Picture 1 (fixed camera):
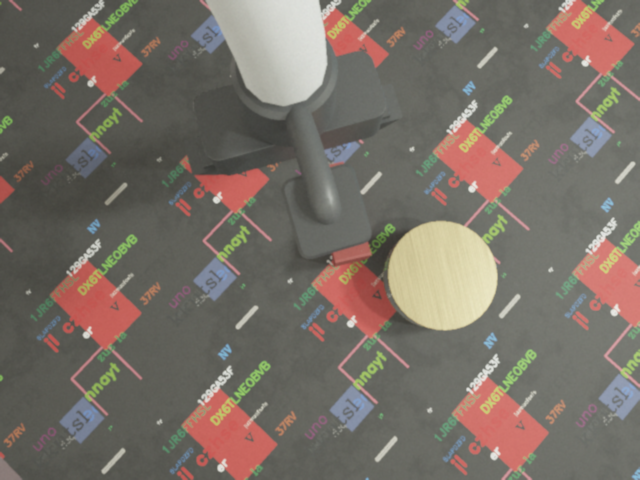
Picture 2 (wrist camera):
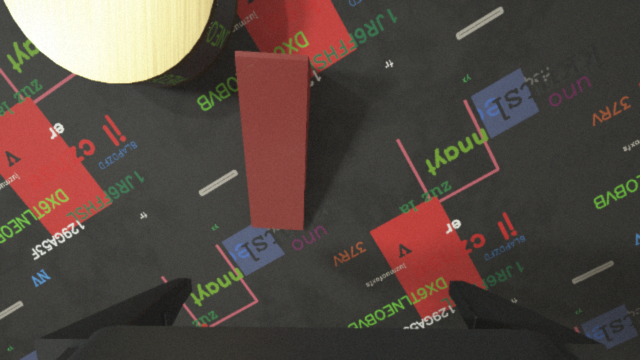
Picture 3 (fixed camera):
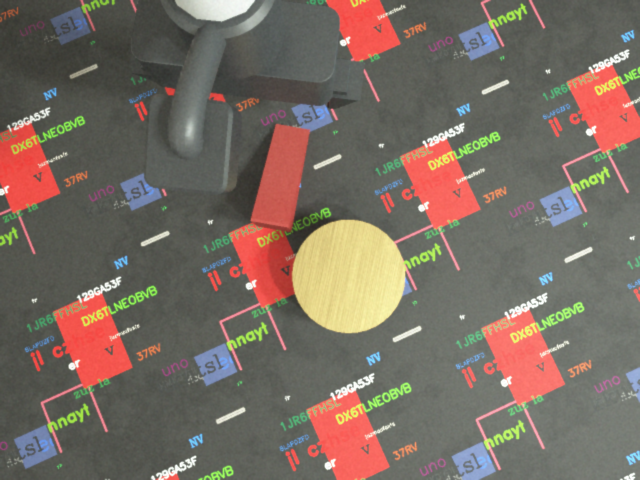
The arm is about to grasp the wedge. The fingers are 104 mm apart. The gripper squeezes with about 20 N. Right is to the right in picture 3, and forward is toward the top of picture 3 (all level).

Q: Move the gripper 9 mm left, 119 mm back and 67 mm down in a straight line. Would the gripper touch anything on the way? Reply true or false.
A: true
